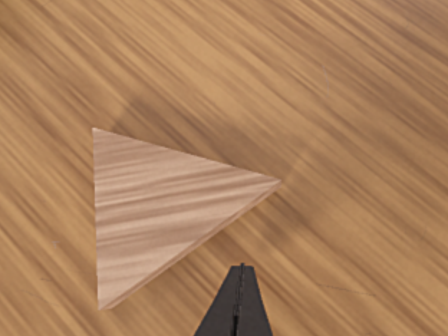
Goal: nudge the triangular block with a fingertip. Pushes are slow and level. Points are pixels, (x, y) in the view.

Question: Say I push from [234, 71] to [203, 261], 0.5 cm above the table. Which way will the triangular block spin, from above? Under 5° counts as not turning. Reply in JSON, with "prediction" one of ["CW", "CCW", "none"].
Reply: {"prediction": "CW"}
